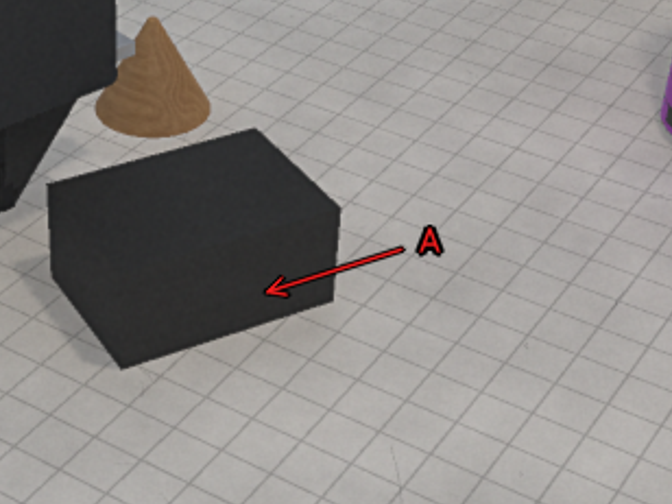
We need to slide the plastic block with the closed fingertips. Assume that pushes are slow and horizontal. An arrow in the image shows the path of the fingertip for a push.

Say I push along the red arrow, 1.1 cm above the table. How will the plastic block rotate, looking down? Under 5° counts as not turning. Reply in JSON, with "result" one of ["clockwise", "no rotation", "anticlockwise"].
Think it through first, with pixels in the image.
The push goes from (401, 249) to (267, 291).
In the image, it goes mostly left.
The center of mass is at (191, 243). Projected to the push's height, it's at (191, 263).
The push's line passes below the center of mass.
Pushing left, below the center of mass, turns it clockwise.
Answer: {"result": "clockwise"}
